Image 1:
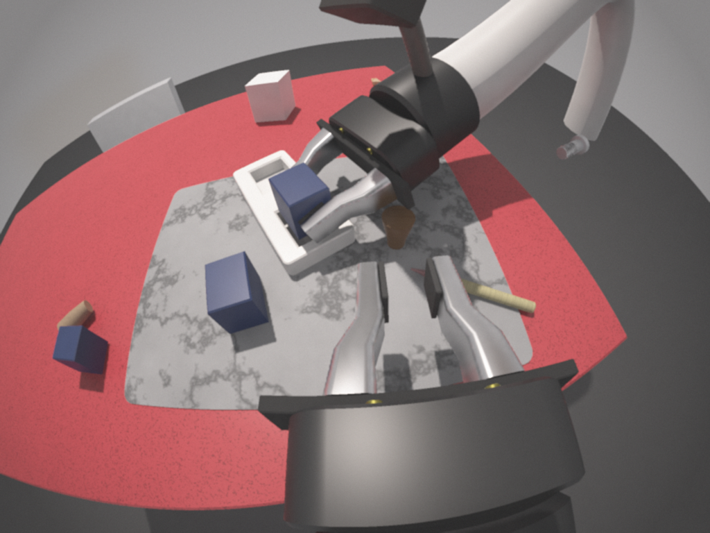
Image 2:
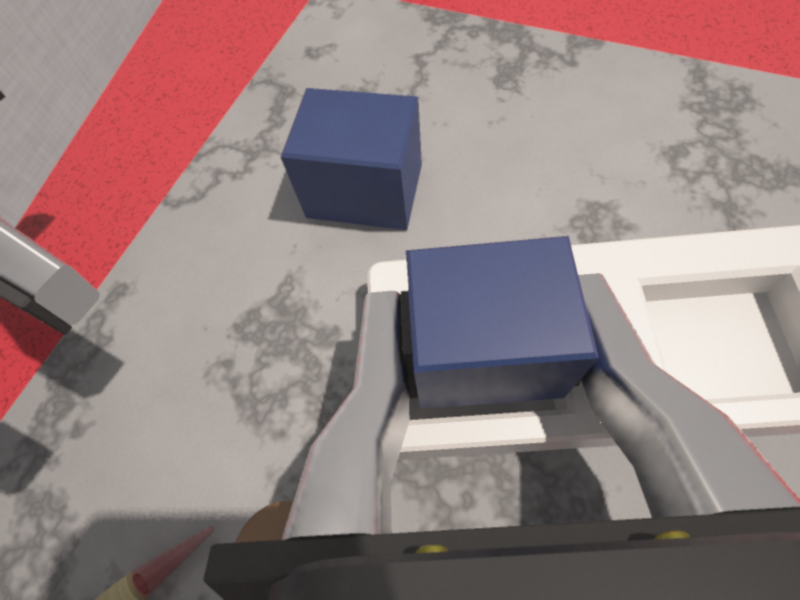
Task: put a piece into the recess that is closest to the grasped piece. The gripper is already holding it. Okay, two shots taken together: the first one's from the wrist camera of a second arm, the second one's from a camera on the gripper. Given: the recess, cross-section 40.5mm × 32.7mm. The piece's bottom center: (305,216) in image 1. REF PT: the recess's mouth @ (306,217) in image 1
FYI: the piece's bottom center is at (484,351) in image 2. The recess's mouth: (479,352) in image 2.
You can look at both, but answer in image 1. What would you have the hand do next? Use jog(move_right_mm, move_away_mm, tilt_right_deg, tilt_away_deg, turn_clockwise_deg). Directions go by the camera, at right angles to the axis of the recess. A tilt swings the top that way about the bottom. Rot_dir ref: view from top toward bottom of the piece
jog(0.3, -1.2, 0, 0, 0)
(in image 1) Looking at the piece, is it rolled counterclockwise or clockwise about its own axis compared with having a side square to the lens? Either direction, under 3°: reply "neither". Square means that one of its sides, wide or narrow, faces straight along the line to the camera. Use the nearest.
Counterclockwise
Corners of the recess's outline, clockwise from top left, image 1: (275,211), (312,193), (339,224), (298,245)
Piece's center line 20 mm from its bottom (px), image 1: (300,196)
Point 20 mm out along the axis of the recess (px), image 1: (301,197)
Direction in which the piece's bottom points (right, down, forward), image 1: [0.05, 0.55, 0.83]
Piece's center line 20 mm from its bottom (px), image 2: (490,322)
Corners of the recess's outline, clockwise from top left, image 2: (400,303), (544,291), (568,407), (407,419)
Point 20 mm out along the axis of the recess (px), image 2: (485,323)
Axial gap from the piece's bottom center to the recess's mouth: 0.0002 m
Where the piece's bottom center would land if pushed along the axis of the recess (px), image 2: (484,352)
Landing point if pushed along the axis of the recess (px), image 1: (305,216)
